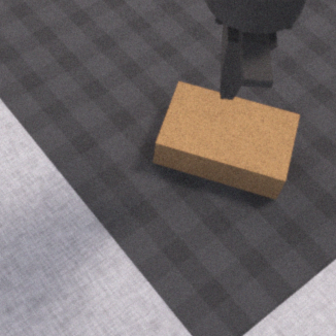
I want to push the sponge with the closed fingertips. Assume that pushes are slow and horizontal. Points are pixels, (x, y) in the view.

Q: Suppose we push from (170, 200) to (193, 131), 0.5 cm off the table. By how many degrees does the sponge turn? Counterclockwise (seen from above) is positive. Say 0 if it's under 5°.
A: -33
